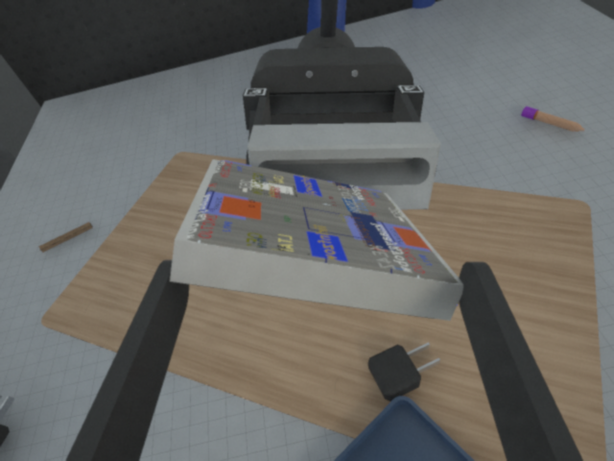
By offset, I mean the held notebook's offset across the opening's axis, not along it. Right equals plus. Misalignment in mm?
-21 mm

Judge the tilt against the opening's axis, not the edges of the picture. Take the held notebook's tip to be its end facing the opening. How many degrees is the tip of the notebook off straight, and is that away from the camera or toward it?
12°, away from the camera

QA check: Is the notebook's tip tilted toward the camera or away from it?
The tip is tilted 12° away from the camera.

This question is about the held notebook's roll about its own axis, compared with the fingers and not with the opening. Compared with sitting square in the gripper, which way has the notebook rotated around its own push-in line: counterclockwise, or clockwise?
It has rotated clockwise, by 14 degrees.

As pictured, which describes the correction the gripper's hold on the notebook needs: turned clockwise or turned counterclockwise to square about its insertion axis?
It needs to be turned counterclockwise.

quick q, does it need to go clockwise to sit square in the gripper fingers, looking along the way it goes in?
no

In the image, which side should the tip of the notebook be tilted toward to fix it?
Right

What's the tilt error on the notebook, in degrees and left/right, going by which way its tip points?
7° left

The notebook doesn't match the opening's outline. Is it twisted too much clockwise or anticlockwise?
clockwise

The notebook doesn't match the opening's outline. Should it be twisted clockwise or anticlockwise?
anticlockwise

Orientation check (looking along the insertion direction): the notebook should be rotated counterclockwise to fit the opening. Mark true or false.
True
